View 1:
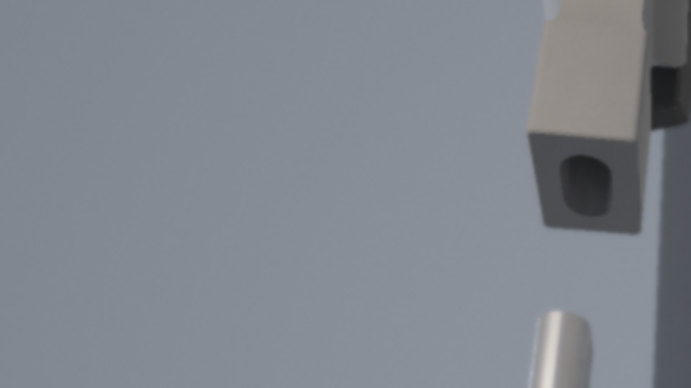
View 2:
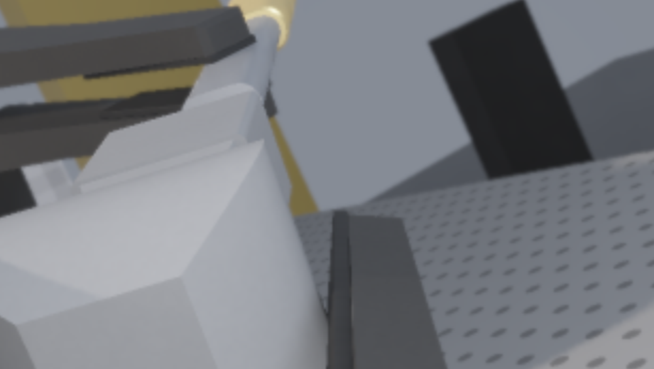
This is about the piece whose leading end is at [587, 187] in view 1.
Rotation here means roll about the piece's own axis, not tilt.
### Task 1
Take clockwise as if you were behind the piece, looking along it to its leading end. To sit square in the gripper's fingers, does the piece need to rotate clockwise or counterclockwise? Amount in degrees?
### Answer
21° clockwise
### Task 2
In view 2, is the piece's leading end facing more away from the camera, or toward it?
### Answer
away
